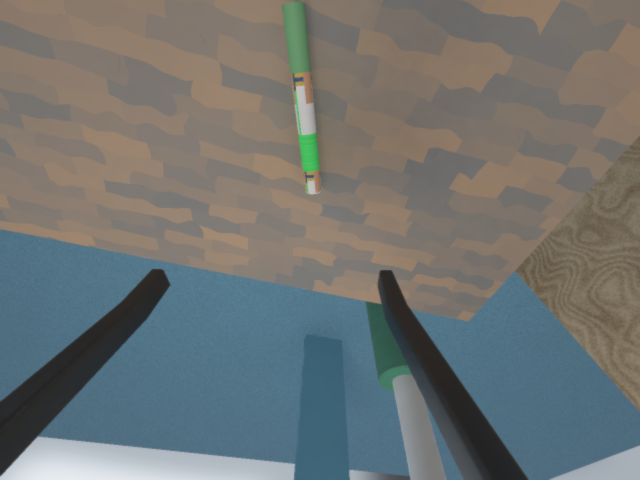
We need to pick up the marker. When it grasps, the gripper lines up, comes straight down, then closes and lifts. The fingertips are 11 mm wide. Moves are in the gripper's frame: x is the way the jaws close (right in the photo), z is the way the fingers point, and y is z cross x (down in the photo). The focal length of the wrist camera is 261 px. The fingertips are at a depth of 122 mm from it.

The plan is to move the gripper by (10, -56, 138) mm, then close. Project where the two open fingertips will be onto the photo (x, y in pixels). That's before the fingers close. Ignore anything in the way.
(243, 103) and (370, 102)

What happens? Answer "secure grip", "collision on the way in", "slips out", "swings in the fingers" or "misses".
misses
